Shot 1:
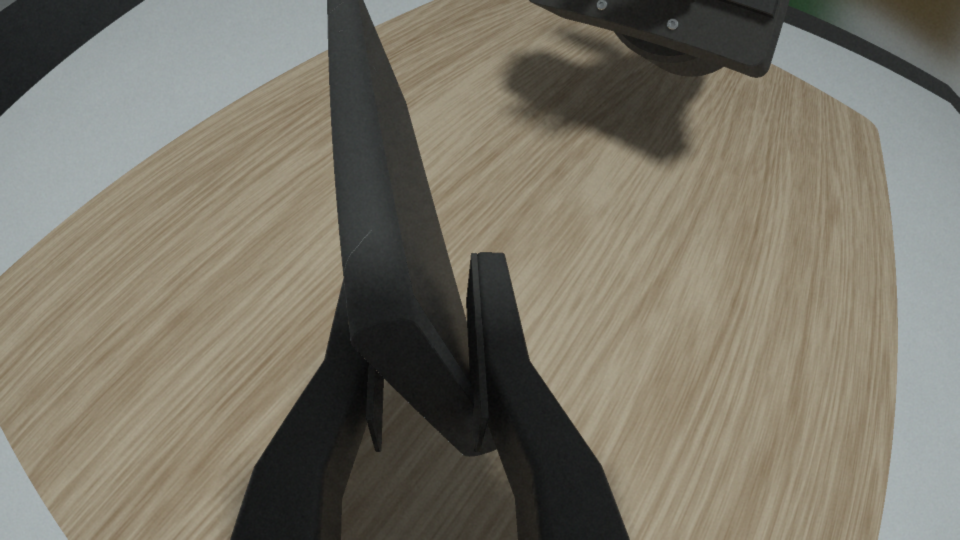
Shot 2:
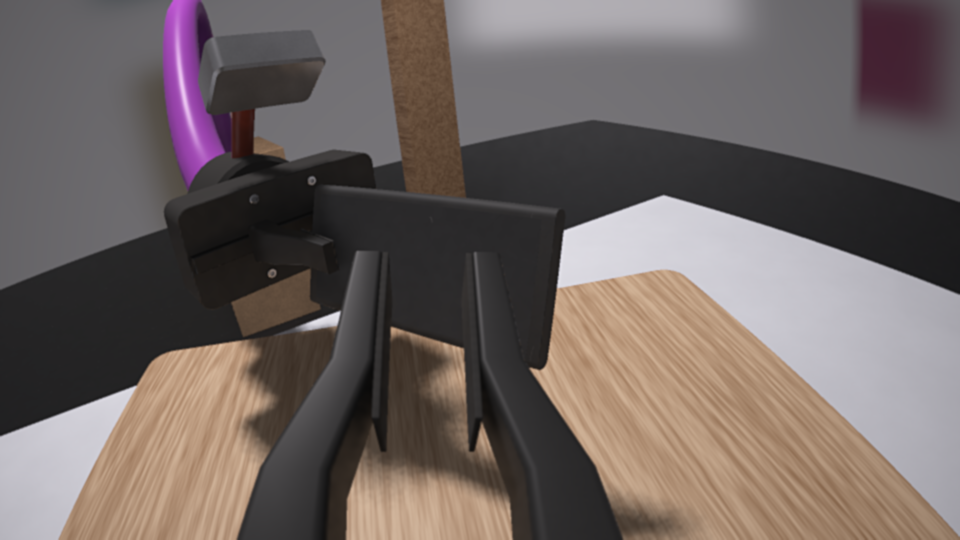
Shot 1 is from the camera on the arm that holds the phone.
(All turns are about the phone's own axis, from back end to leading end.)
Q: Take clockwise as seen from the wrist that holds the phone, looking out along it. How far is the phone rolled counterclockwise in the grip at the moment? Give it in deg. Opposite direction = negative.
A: 18
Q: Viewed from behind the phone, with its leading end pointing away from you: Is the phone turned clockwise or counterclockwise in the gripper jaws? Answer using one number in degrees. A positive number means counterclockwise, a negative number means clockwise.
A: 18
